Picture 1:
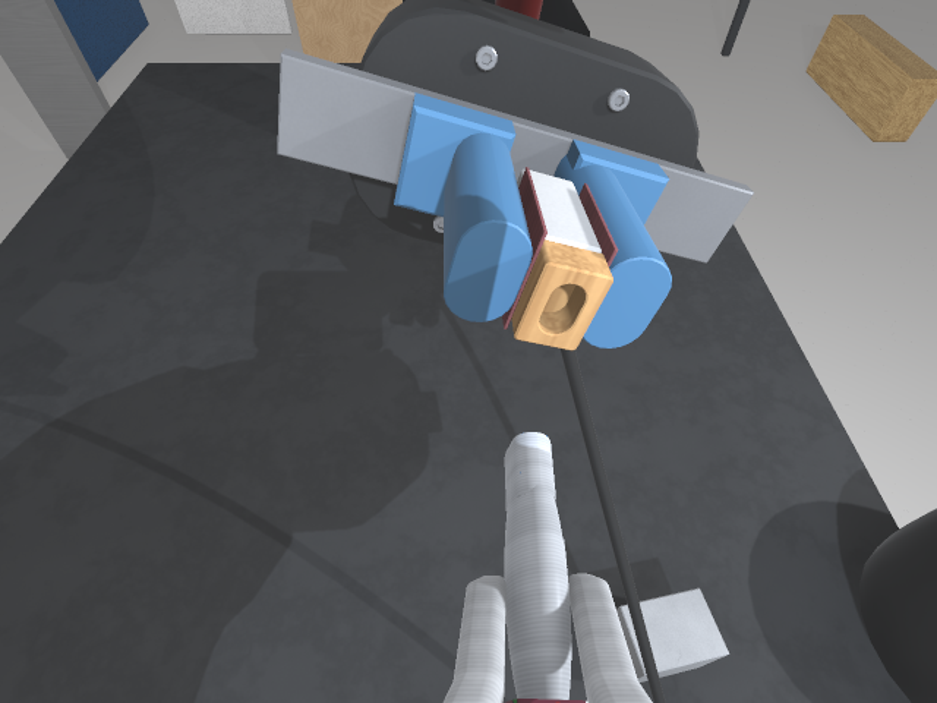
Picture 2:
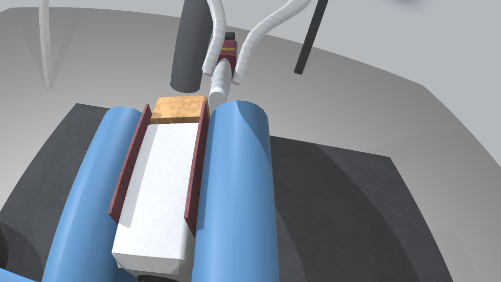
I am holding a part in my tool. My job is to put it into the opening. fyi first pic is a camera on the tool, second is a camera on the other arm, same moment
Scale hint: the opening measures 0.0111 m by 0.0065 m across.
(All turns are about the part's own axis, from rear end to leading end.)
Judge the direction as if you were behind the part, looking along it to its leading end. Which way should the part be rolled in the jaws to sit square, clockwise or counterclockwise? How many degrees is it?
counterclockwise, 17°
